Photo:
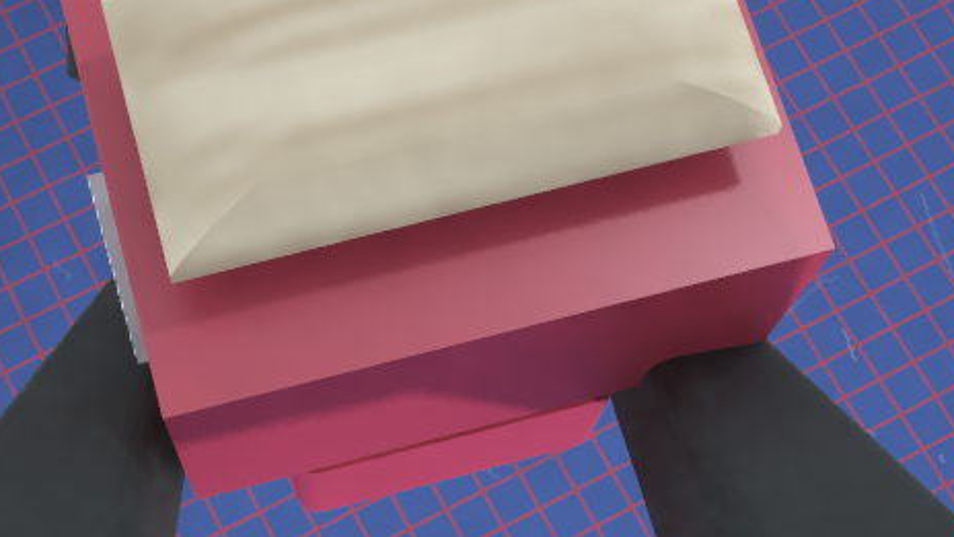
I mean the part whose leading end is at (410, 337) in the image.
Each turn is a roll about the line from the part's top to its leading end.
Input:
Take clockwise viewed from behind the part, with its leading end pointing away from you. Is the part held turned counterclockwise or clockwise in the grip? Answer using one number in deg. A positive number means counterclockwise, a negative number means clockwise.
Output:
13
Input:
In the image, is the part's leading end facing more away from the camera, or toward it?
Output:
away
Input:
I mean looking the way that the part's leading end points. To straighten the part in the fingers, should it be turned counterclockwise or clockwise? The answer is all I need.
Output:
clockwise
